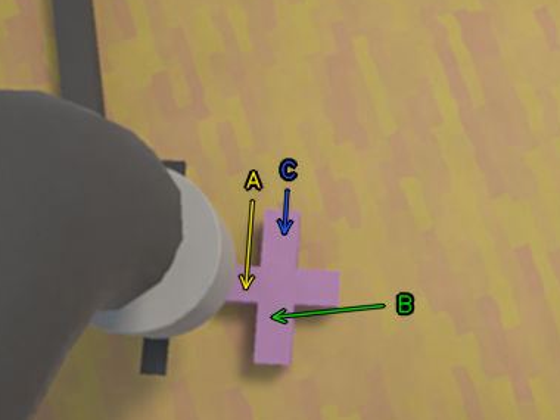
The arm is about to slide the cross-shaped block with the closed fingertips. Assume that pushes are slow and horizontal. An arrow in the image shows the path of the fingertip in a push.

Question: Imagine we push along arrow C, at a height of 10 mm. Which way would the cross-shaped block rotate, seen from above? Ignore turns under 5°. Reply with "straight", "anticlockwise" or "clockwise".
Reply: straight
